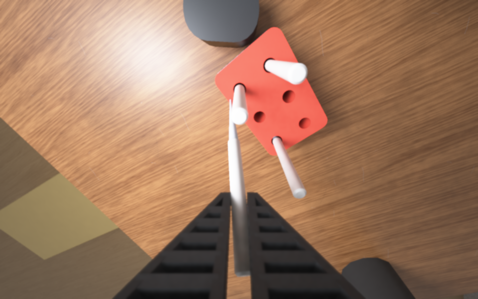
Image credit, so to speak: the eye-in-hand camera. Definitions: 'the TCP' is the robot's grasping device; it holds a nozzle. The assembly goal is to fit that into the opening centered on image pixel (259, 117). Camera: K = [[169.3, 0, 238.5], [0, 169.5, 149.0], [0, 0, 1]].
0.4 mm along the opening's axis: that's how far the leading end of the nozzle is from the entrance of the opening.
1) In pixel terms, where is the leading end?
(230,99)
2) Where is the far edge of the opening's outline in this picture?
(260,122)
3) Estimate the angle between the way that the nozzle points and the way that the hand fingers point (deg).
21°
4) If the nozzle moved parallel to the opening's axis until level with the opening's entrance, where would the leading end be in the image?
(230,99)
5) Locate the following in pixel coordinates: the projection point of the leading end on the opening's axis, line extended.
(259,117)
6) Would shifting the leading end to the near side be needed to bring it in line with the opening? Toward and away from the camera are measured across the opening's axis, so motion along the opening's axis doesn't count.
No
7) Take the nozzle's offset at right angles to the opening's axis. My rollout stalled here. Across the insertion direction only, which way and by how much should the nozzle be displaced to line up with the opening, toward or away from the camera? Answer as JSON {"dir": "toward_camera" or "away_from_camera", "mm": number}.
{"dir": "away_from_camera", "mm": 16.2}
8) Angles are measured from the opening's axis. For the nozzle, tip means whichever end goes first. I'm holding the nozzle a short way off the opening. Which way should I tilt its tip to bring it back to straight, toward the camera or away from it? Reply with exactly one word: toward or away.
away
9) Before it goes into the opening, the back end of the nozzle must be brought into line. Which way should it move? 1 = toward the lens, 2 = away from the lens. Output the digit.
1
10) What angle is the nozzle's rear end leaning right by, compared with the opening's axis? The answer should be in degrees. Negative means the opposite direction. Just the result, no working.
2
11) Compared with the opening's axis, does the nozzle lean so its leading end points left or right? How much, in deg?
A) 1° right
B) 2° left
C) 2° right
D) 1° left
B
